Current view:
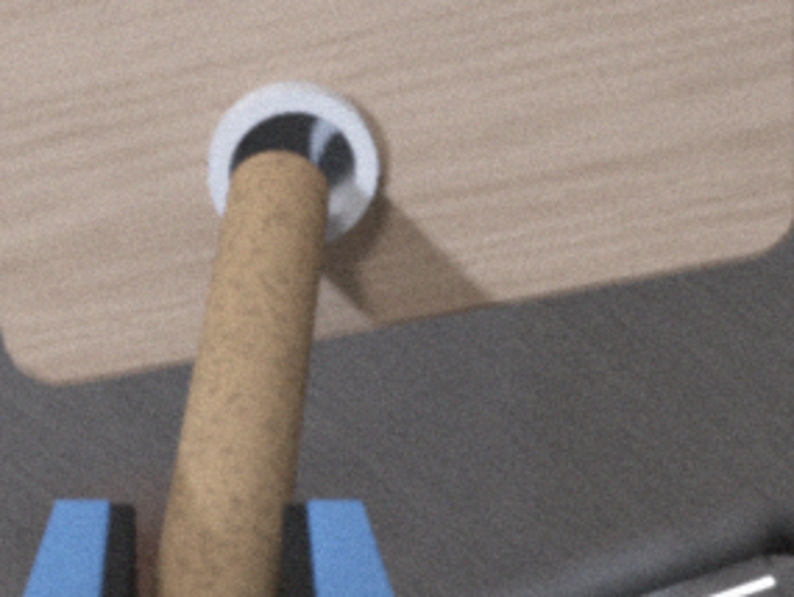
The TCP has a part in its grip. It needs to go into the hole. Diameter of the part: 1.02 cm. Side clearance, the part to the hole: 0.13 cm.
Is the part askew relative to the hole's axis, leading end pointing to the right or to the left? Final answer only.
right
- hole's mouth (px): [292, 173]
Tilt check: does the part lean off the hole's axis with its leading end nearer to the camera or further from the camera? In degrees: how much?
13° nearer
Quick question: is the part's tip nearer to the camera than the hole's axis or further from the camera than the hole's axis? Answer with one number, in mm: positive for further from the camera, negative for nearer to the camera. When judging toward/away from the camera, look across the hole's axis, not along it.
1
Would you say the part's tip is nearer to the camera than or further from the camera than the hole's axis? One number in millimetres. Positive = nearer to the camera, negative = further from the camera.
-1
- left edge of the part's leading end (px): [234, 192]
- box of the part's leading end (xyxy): [234, 153, 325, 229]
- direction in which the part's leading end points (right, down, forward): [0.14, -0.74, 0.66]
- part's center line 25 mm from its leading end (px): [253, 358]
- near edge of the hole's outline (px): [288, 111]
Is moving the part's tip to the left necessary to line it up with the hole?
no
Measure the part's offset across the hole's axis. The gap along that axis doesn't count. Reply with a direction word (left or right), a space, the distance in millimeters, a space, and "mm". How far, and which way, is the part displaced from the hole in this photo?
left 1 mm
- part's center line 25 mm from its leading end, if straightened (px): [287, 305]
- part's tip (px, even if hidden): [279, 191]
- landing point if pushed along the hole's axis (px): [279, 186]
